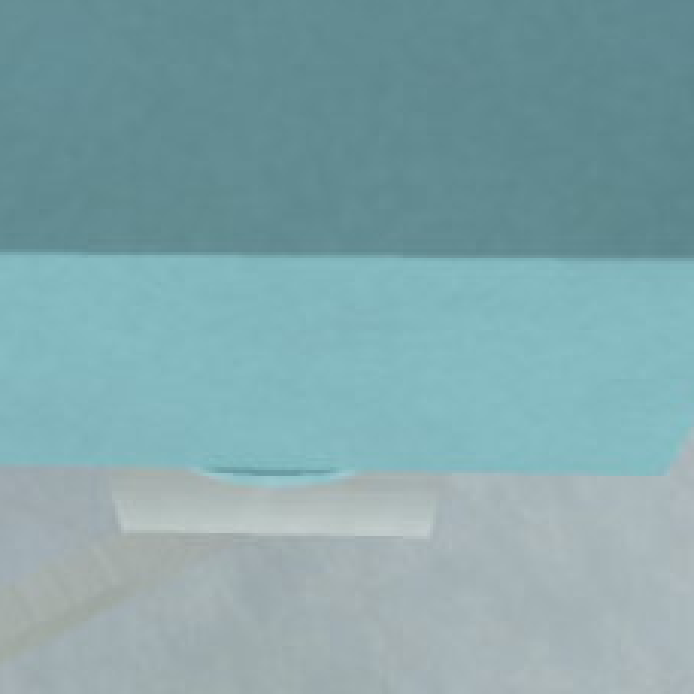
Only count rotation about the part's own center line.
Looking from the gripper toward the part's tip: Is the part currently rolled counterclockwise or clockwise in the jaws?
clockwise
